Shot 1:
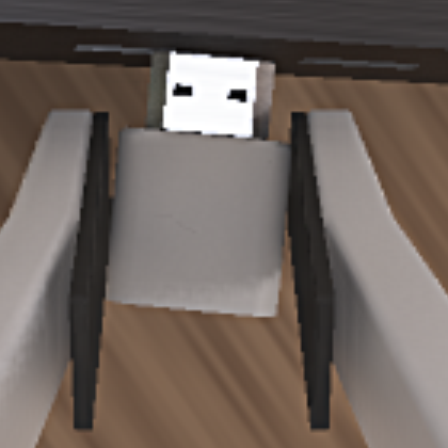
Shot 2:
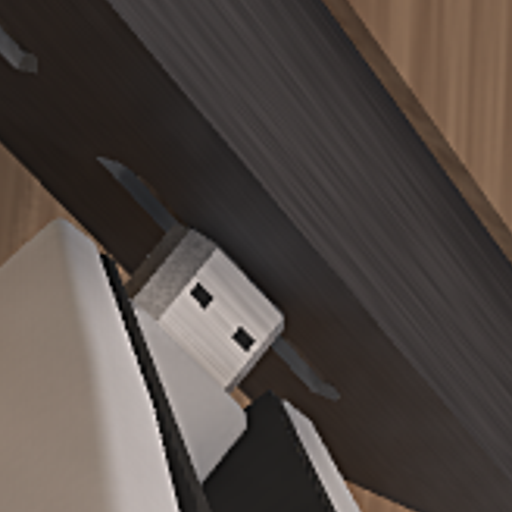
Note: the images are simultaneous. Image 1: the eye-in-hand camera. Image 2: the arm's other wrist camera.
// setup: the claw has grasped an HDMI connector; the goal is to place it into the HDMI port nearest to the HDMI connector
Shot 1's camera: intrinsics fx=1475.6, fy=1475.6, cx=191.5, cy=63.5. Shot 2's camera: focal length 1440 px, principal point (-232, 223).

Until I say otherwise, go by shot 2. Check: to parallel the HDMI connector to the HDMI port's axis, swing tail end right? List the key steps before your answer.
Tip at (237, 275)
10 mm back along its center line: (167, 361)
If it were straight, that would be at (176, 366)
The difference has a component of 10.0 px left
At about 11.68 px/mm, that's 10.0 / 11.68 = 0.9 mm
Its tail end leans asin(0.9 / 10) = 5° that way, so its tip points right
So: yes
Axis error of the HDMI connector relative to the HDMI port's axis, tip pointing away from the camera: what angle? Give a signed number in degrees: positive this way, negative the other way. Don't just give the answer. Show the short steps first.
Tip at (237, 275)
10 mm back along its center line: (167, 361)
If it were straight, that would be at (176, 366)
The difference has a component of 0.5 px away from the camera
At about 2.32 px/mm, that's 0.5 / 2.32 = 0.2 mm
Its tail end leans asin(0.2 / 10) = 1° that way, so its tip points toward the camera
So: -1
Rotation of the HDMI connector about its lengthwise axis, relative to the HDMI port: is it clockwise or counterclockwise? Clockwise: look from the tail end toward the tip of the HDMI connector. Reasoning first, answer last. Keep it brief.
Across its tip, its midline runs from (190, 225) to (283, 324)
Matched to the HDMI port, that would run from (200, 229) to (272, 320)
So it's rolled about 11° counterclockwise
So: counterclockwise
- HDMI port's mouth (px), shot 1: (138, 50)
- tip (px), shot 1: (214, 56)
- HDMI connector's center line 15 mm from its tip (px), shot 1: (201, 187)
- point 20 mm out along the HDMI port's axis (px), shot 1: (131, 223)
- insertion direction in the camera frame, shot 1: [0.04, -0.99, 0.11]
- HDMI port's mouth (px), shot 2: (157, 208)
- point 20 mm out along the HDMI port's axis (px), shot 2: (32, 390)
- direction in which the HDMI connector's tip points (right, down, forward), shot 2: [0.65, -0.75, 0.08]
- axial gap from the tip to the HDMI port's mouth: 0.7 mm
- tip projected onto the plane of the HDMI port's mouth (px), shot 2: (241, 269)
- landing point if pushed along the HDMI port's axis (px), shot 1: (214, 50)
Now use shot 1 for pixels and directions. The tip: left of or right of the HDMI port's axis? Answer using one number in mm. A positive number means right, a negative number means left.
8.7
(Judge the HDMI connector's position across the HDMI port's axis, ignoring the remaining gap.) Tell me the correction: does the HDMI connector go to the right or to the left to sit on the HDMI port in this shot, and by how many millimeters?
To the left, 8.7 millimeters
